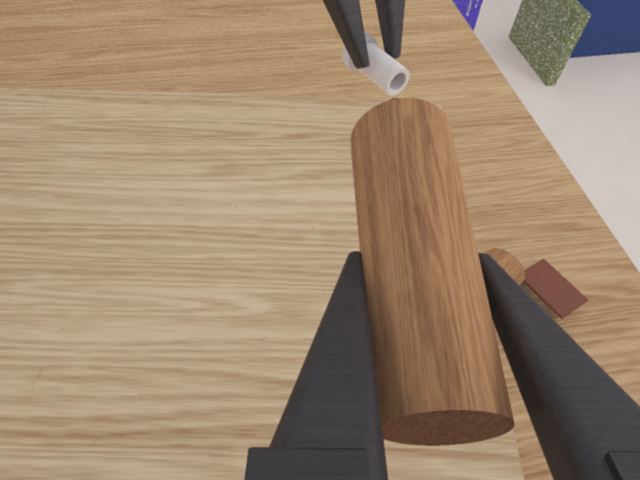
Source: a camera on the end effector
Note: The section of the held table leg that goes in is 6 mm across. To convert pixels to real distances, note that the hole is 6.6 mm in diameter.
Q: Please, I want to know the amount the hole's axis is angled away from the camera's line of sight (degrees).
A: 54 degrees
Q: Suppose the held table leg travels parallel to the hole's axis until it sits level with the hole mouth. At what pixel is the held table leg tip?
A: (384,96)
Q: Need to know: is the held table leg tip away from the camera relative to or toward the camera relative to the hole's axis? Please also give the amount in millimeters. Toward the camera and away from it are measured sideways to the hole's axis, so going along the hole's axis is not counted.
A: Toward, 1.0 mm
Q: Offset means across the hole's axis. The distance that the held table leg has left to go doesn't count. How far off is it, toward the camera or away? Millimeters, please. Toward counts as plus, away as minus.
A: +1.0 mm
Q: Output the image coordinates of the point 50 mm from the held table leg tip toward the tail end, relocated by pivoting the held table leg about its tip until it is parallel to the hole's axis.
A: (510,201)
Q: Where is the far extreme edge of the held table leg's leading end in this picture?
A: (399,110)
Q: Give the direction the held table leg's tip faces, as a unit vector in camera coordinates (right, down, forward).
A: [0.01, -0.80, 0.60]
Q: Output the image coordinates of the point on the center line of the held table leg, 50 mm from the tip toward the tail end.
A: (412,224)
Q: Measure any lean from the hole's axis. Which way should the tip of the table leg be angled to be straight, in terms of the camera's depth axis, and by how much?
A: Toward the camera, 25°
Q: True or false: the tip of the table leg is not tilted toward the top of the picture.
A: False
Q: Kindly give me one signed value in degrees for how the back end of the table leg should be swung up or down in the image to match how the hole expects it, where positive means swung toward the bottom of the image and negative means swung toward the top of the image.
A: -23°
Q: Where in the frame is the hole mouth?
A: (397,82)
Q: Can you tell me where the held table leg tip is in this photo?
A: (394,104)
